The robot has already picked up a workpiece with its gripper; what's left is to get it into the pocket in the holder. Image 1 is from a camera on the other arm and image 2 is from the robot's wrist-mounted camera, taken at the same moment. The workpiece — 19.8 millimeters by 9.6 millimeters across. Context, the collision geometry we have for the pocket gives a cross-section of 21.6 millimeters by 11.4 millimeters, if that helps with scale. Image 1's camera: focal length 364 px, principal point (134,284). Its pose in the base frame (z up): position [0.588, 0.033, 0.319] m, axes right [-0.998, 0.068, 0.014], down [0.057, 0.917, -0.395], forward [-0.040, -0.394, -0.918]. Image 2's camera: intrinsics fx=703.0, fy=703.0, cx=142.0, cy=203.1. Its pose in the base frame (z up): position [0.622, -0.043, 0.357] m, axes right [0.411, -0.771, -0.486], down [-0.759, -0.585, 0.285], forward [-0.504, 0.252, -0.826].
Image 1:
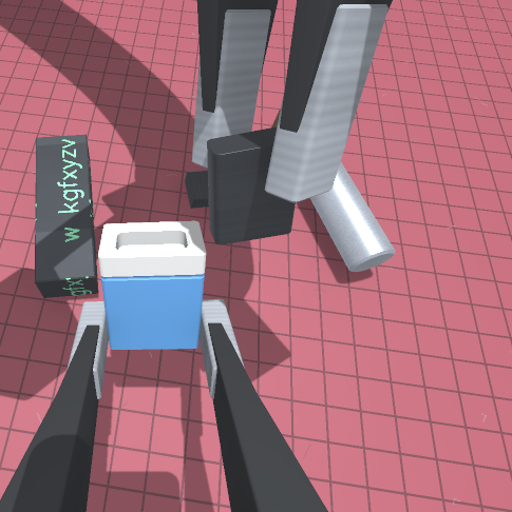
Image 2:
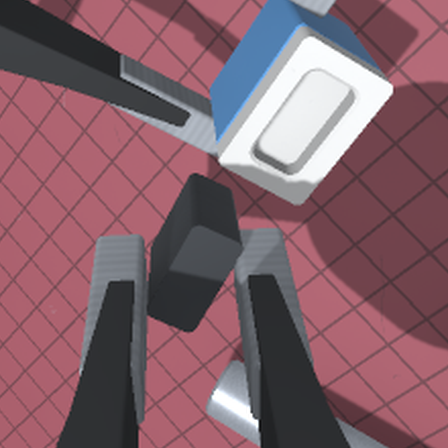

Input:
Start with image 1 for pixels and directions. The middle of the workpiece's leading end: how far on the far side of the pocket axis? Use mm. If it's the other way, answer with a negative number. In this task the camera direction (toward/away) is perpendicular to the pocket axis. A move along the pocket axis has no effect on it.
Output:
-6
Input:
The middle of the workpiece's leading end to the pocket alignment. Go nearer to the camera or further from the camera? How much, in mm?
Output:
6 mm further
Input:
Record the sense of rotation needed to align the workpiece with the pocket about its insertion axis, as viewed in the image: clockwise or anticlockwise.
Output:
clockwise
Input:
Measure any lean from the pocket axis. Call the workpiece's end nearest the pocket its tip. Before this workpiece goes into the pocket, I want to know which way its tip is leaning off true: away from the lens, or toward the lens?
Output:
Away from the lens
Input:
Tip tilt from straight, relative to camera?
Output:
5° away from the camera.
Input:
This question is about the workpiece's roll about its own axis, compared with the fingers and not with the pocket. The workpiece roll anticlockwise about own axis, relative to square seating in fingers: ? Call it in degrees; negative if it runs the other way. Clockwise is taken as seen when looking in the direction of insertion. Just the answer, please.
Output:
-29
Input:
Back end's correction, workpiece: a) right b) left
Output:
a
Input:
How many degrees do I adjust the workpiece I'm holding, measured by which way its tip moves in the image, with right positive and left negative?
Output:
-6°
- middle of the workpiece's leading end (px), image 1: (248,229)
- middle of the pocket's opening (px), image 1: (151,238)
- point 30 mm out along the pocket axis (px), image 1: (148,136)
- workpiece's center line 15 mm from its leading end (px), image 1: (251,177)
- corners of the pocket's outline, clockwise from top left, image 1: (117,230), (185,228), (188,246), (115,249)
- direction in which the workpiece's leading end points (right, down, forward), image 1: [0.16, 0.74, 0.66]
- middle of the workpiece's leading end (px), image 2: (191,221)
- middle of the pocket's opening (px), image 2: (303,126)
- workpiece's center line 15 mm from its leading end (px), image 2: (192,255)
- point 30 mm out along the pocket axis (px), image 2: (334,205)
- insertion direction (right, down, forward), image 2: [0.03, -0.52, 0.86]
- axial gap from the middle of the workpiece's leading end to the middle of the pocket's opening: 8 mm
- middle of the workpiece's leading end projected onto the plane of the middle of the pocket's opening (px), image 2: (189,201)
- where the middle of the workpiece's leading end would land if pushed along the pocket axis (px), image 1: (245,253)
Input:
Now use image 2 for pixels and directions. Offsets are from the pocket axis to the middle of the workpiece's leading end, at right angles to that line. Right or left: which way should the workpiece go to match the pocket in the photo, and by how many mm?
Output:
Right, 25 mm
